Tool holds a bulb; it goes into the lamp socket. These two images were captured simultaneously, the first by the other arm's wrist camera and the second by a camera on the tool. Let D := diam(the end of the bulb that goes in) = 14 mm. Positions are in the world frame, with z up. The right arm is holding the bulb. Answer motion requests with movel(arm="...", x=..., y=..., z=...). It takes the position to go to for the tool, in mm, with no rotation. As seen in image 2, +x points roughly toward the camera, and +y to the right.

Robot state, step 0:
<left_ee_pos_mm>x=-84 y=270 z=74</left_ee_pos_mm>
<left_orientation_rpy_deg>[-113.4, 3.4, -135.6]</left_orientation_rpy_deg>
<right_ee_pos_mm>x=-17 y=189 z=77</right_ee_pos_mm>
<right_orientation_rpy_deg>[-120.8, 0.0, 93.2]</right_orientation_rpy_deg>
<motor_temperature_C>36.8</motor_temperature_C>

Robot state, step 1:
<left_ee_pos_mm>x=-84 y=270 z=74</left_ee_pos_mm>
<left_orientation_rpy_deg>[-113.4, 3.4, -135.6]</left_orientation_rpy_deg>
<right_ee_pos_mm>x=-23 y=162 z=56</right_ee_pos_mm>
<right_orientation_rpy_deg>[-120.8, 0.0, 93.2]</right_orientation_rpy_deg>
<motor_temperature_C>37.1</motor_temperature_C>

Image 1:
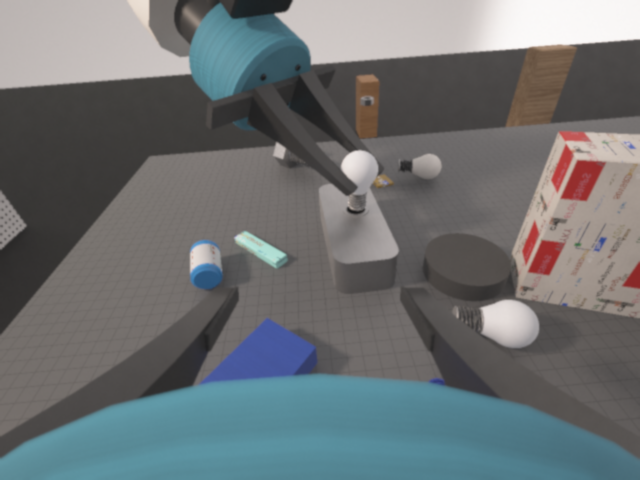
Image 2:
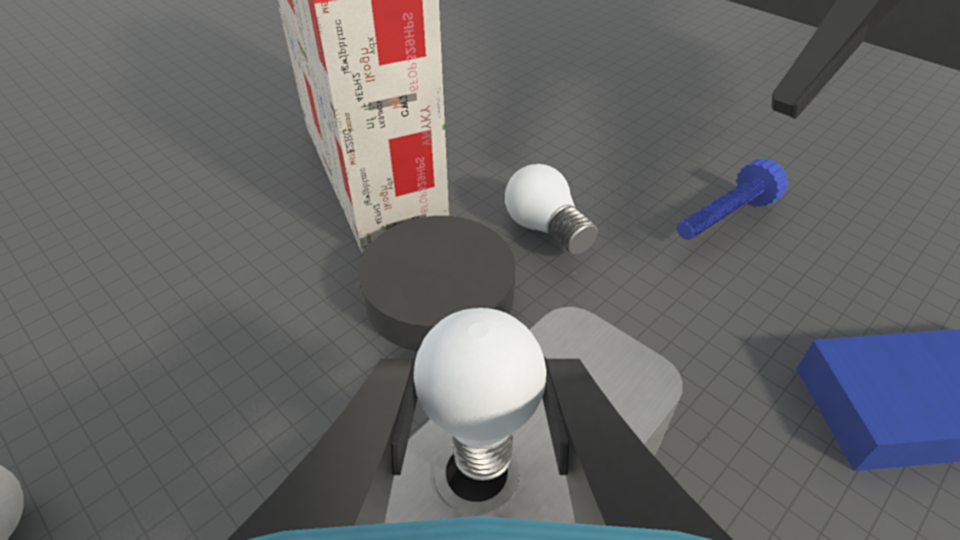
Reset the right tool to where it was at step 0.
movel(arm="right", x=-17, y=189, z=77)

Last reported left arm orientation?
[-113.4, 3.4, -135.6]

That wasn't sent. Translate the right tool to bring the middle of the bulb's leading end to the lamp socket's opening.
movel(arm="right", x=-21, y=161, z=51)
